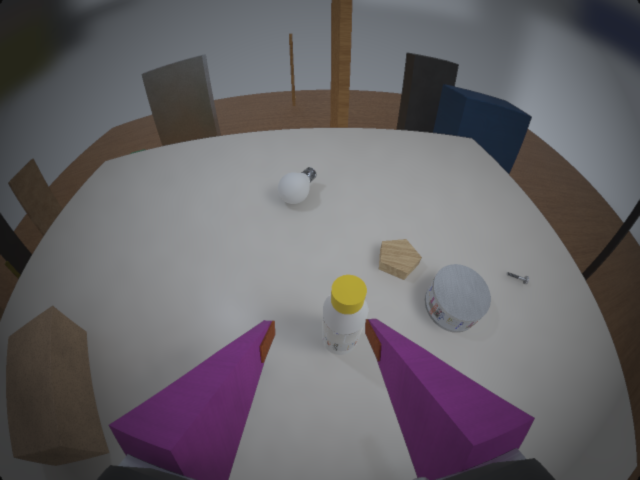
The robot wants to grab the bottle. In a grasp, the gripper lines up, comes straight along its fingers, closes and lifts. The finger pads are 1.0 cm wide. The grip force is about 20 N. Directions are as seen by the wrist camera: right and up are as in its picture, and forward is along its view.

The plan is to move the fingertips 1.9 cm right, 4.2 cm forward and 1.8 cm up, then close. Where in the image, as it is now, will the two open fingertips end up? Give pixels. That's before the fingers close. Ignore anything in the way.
(307, 290) and (379, 287)

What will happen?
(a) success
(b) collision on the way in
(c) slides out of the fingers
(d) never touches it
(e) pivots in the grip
a

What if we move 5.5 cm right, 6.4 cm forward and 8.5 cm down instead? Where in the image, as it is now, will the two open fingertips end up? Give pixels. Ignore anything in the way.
(345, 382) and (401, 377)

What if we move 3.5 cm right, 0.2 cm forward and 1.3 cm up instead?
(327, 308) and (414, 303)

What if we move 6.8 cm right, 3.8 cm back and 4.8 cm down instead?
(382, 417) and (468, 399)

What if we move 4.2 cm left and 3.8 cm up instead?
(213, 269) and (300, 269)
